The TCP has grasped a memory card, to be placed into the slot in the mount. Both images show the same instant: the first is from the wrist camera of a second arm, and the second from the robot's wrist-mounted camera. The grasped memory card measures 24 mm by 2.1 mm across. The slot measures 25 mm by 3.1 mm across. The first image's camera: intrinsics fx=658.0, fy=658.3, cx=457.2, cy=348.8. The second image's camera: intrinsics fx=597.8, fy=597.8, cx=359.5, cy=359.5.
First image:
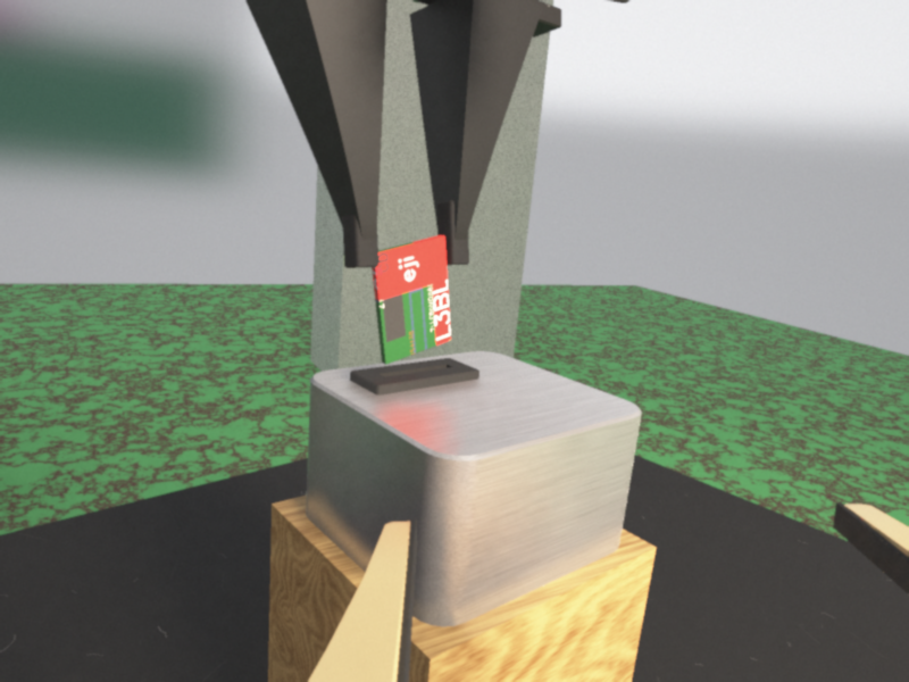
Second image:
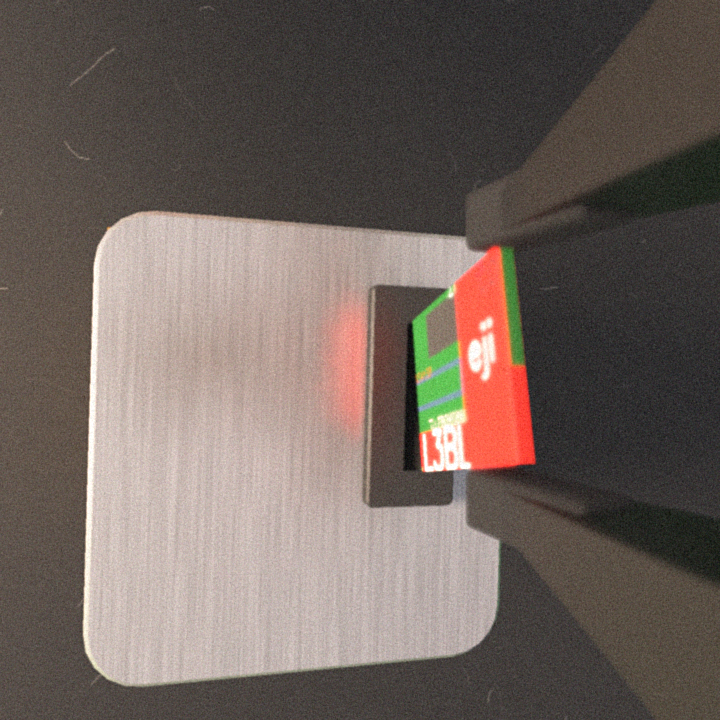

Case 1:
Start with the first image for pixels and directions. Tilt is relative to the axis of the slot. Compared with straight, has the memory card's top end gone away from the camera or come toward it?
Toward
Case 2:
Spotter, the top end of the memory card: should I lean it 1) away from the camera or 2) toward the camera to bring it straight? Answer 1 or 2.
1
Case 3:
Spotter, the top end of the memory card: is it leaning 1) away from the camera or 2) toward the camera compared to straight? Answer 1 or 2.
2
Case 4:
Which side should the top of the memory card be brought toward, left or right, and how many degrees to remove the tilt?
Right, 8.2°
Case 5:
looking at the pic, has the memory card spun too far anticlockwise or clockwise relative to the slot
anticlockwise
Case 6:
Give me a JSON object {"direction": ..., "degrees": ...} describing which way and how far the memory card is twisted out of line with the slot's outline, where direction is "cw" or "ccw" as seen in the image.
{"direction": "ccw", "degrees": 1.6}
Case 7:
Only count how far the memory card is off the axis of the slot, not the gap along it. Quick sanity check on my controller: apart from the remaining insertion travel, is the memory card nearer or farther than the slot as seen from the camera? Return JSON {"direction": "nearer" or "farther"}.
{"direction": "nearer"}
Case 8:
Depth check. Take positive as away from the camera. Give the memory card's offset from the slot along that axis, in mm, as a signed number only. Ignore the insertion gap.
-1
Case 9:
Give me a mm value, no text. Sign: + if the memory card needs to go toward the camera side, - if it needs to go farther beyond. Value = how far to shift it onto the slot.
-1
